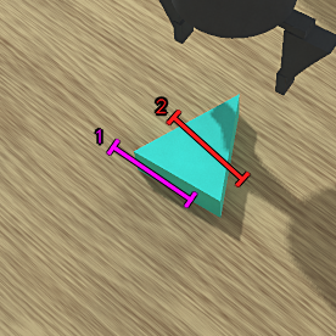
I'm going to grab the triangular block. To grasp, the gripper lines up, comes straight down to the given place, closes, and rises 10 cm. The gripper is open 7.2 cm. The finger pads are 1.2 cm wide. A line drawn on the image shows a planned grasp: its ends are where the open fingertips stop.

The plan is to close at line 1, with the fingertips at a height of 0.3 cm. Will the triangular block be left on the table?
Yes
